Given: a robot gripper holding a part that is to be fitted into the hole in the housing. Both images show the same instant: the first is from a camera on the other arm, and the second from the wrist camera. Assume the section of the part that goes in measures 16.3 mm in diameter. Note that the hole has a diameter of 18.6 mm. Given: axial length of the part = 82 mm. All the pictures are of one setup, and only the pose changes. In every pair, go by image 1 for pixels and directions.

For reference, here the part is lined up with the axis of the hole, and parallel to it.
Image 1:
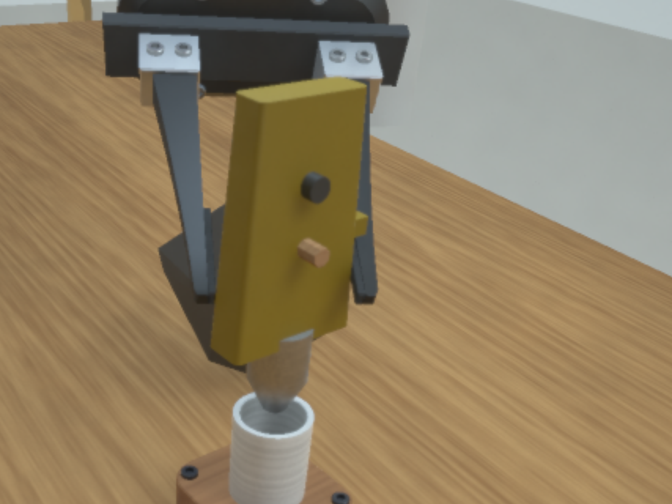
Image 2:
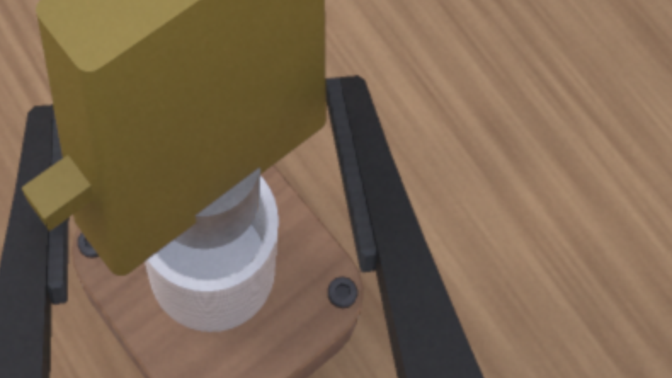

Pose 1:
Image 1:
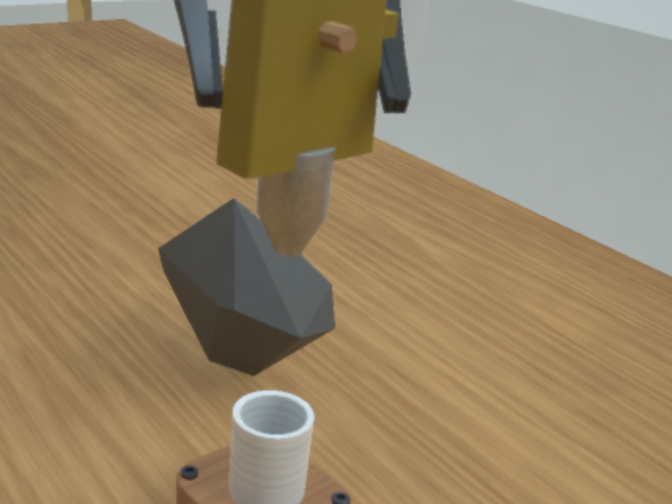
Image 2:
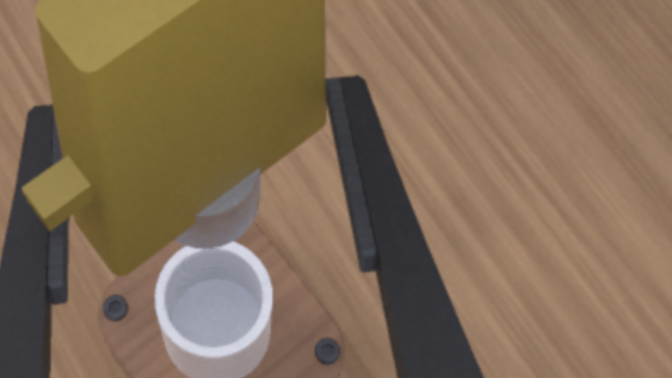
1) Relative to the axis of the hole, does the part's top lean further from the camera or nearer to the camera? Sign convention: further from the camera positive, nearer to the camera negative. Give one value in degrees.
0
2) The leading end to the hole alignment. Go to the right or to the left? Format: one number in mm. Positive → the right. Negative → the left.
0.1
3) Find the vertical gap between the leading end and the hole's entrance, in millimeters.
48.0

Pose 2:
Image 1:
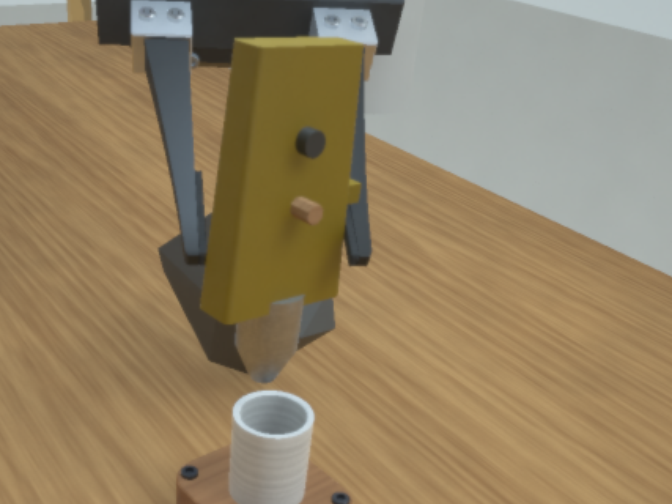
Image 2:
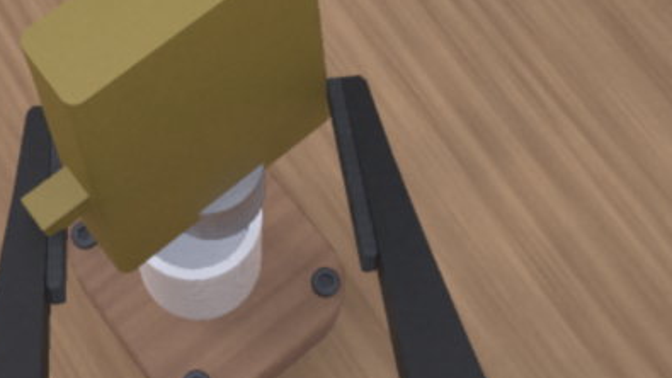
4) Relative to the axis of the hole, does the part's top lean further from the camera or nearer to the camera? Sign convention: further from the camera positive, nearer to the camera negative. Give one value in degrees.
4
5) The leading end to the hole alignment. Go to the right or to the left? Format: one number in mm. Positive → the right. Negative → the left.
3.9
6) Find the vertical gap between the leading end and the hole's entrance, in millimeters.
10.5

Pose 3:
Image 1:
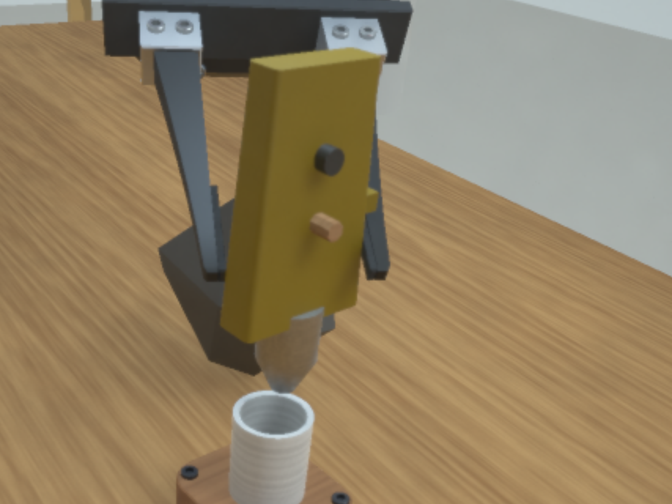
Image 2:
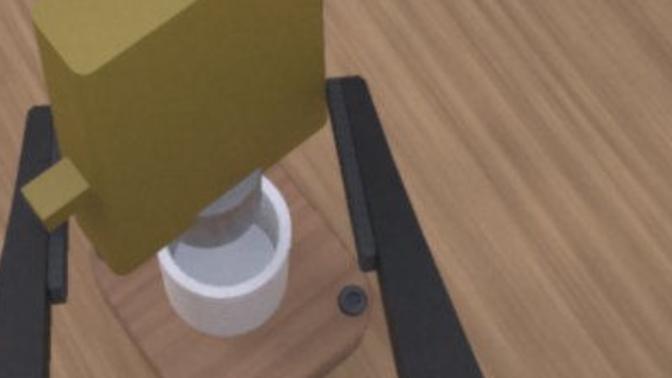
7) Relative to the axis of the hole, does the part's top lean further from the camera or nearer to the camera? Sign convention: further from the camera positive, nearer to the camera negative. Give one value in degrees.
0
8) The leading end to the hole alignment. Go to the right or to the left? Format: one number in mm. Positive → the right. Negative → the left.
-1.7
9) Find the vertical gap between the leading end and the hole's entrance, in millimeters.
8.6
